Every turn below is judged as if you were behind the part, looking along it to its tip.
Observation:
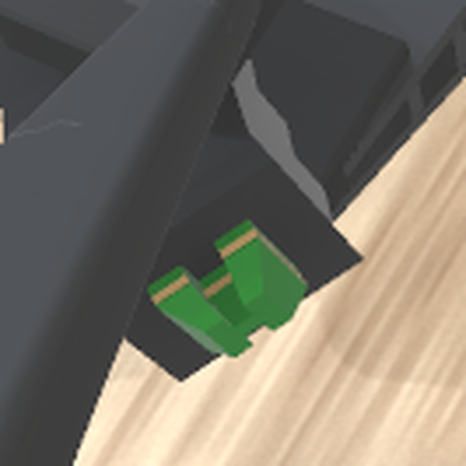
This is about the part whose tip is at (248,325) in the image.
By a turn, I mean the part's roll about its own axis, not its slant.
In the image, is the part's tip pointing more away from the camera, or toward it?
Toward

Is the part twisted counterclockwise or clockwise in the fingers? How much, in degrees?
Clockwise, 13°
